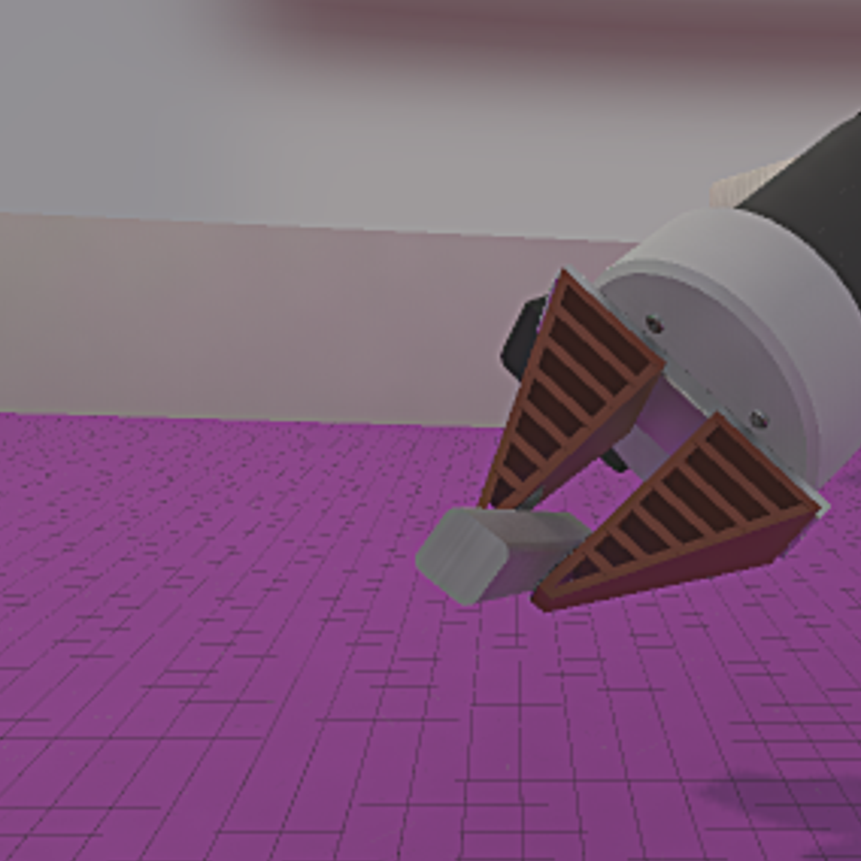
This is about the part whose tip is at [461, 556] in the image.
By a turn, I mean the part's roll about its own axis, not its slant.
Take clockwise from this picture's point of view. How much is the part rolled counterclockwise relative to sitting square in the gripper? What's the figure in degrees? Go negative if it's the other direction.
4
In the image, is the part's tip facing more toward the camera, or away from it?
toward
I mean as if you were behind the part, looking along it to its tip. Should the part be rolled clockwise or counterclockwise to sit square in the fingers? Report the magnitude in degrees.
4° counterclockwise
